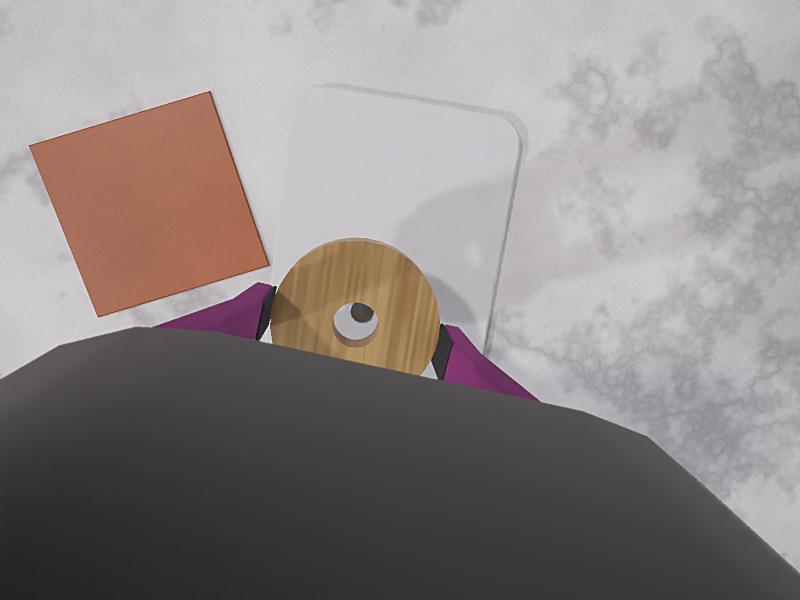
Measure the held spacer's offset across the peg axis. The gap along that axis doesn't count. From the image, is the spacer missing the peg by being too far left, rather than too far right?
Yes
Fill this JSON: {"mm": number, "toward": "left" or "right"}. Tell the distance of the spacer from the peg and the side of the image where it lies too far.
{"mm": 2, "toward": "left"}
